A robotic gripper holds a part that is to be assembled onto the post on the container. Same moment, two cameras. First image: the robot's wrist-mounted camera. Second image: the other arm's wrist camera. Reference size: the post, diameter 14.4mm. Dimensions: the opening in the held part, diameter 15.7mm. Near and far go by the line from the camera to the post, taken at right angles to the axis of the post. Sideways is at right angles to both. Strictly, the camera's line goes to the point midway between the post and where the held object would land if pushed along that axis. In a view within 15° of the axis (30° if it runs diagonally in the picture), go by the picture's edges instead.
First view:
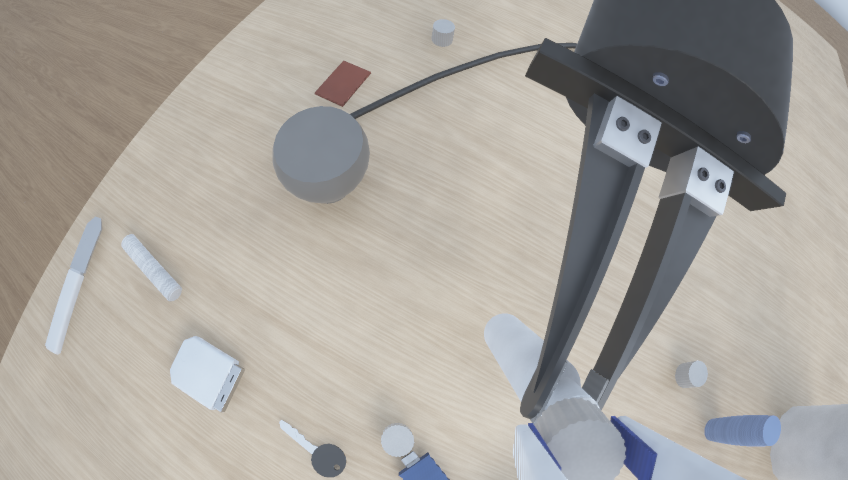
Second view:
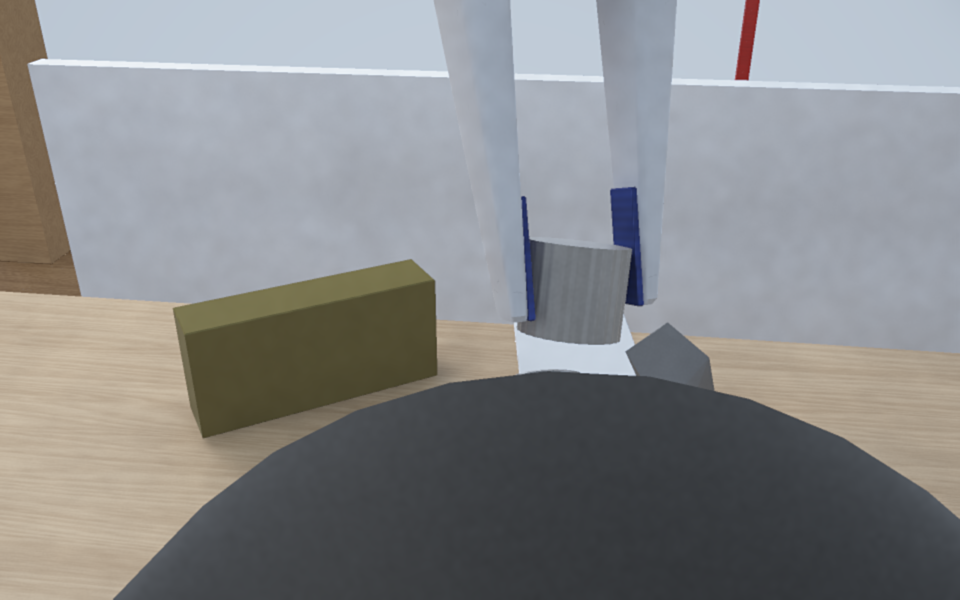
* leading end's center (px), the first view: (570, 432)
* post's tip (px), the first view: (576, 419)
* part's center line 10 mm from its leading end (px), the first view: (577, 447)
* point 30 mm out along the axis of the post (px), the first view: (620, 471)
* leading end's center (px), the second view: (568, 334)
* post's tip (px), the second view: (548, 376)
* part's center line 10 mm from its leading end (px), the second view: (574, 281)
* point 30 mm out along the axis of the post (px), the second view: (542, 216)
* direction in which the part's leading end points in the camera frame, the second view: [-0.10, 0.99, 0.14]
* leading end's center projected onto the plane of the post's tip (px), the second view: (569, 373)
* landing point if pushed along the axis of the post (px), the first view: (561, 421)

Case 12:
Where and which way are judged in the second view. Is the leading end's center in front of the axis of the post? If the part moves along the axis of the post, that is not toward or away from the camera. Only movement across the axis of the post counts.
no

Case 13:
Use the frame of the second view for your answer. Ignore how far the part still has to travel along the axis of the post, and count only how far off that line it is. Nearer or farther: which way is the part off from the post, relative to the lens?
Farther

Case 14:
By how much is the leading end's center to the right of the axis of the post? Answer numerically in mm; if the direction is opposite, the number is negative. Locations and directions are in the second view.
4

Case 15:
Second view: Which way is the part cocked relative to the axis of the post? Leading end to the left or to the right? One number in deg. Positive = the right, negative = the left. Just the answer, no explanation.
-8.6
